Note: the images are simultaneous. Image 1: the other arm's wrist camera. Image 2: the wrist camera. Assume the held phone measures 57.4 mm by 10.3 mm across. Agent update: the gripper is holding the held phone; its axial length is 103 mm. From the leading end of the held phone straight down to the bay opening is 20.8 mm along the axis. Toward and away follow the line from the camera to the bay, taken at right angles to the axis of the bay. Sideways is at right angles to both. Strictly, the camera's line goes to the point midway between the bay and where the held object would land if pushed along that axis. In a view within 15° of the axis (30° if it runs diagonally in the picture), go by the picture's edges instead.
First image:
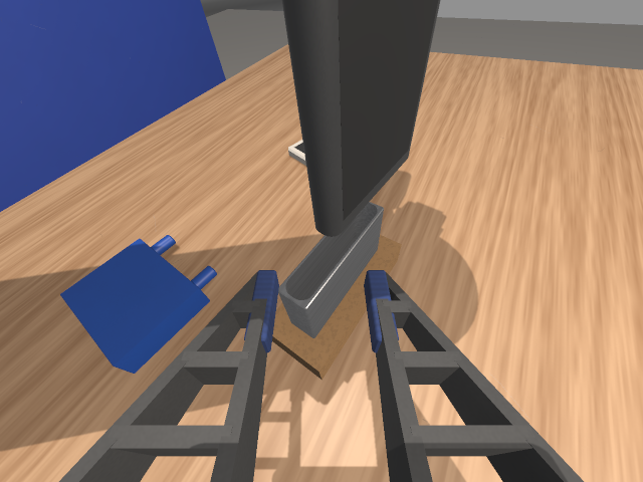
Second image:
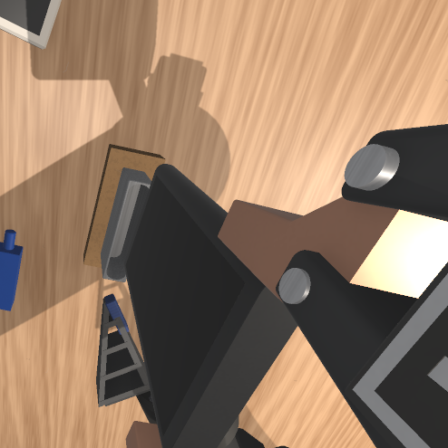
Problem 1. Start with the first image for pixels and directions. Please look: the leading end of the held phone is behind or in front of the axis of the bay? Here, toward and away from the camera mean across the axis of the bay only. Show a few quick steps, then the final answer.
The first image: leading end at [366, 187], bay at [335, 244]
The second image: leading end at [148, 221], bay at [127, 235]
Let g be the gap along the axis, d the offset away from the first image's camera, and s the offset to the right in the first image
s ≈ 12.0 mm
In the first image it looks 21.7 mm out along the axis: 0.61 g + 0.79 d - 0.07 s = 21.7
In the second image it looks -3.2 mm out along the axis: 0.4 g - 0.92 d - 0.02 s = -3.2
Solving: g = 21.0 mm, d = 12.3 mm
=> Behind

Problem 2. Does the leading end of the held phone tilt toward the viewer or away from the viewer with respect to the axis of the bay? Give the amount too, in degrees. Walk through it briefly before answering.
If it were straight, the held phone would be seen about 50° from end-on
It's seen about 50° from end-on
Its rear end leans 50 - 50 = 0°
=> 0°

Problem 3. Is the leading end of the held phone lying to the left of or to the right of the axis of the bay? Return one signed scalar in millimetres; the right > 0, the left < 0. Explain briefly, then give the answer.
Leading end at [366, 187], bay at [335, 244]
Gap along the axis ≈ 20.8 mm
Pushed straight in, it lands at [363, 223]
Its miss has a component of 27.4 px to the right
Scale that way ≈ 2.28 px/mm
Offset = 27.4 / 2.28 = 12.0 mm
=> 12.0

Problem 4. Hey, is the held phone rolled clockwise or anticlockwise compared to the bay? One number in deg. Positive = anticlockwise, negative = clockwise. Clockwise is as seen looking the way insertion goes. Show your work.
Across its leading end, its midline runs from [355, 182] to [378, 192]
Matched to the bay, that would run from [355, 183] to [378, 191]
So it's rolled about 2° clockwise
=> -2
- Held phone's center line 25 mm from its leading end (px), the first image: [370, 126]
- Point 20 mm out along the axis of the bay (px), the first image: [334, 211]
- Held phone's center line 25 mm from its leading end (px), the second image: [158, 242]
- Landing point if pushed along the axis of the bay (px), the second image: [142, 208]
